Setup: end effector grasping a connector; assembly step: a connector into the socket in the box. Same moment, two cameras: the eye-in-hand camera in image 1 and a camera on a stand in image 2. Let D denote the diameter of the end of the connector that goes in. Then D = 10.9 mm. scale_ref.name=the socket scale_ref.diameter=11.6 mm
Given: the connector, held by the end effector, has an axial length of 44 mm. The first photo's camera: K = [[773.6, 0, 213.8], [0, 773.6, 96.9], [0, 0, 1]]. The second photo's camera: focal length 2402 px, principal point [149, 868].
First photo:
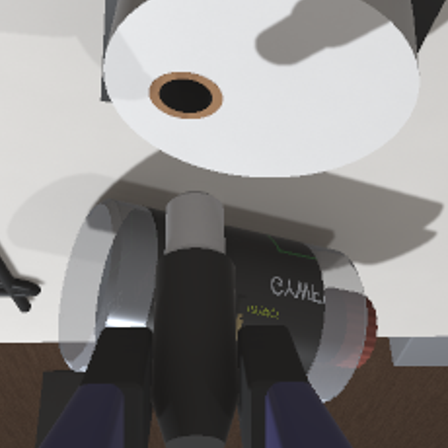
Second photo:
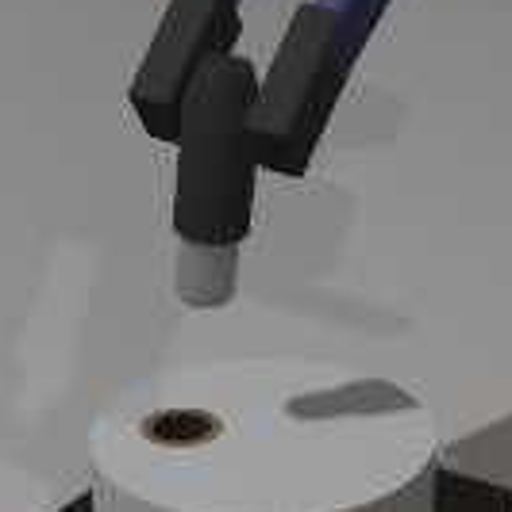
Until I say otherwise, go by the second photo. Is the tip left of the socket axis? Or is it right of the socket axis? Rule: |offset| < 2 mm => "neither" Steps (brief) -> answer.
Tip at [203, 299], socket at [181, 427]
Gap along the axis ≈ 26.7 mm
Pushed straight in, it lands at [206, 429]
Its miss has a component of 25.4 px right
Scale that way ≈ 5.23 px/mm
Offset = 25.4 / 5.23 = 4.9 mm
So: right
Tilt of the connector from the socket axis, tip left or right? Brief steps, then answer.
Tip at [203, 299]
30 mm back along its center line: [219, 142]
If it were straight, that would be at [200, 141]
The difference has a component of 18.9 px right
At about 5.68 px/mm, that's 18.9 / 5.68 = 3.3 mm
Its rear end leans asin(3.3 / 30) = 6° that way, so its tip points left
So: left
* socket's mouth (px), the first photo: [185, 96]
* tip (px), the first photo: [194, 201]
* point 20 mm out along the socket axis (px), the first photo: [174, 174]
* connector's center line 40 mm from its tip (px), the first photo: [195, 416]
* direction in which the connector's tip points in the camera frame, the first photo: [-0.02, -0.75, 0.66]
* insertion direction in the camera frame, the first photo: [0.09, -0.77, 0.63]
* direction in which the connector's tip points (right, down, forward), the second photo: [-0.08, 0.78, 0.63]
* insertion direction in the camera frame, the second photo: [0.04, 0.79, 0.62]
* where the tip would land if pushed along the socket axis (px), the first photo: [207, 93]
